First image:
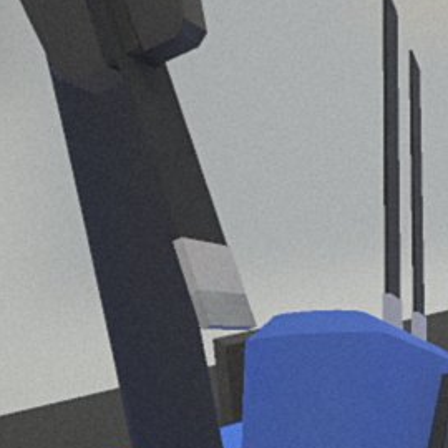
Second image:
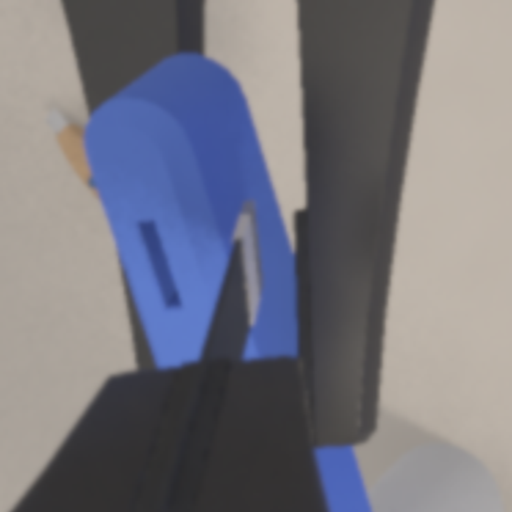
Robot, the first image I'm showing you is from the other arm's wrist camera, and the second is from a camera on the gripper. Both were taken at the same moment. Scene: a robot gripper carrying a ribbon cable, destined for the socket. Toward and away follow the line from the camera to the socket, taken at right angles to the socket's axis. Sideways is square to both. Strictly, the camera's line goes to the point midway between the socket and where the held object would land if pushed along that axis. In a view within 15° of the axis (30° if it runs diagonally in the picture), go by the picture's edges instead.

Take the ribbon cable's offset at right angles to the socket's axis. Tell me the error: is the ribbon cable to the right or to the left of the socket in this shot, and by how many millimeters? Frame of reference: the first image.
To the left, 12.8 millimeters
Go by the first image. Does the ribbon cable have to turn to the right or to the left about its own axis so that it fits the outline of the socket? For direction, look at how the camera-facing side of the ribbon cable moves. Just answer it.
Right
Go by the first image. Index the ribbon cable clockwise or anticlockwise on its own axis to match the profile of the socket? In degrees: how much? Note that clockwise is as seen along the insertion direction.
10° anticlockwise
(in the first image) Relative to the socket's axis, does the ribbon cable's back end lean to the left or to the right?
Left
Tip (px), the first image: [230, 327]
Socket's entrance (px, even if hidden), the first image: [354, 326]
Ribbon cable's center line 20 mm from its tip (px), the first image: [176, 164]
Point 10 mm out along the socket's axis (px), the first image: [354, 238]
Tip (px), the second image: [254, 242]
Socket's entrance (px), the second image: [158, 266]
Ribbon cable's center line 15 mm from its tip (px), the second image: [237, 305]
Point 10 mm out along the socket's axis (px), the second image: [111, 313]
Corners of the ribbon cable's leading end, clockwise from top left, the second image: [244, 200], [254, 199], [263, 282], [253, 283]
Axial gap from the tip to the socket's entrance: 0.6 mm
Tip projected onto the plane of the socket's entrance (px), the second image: [256, 239]
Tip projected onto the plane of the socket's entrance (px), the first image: [230, 333]
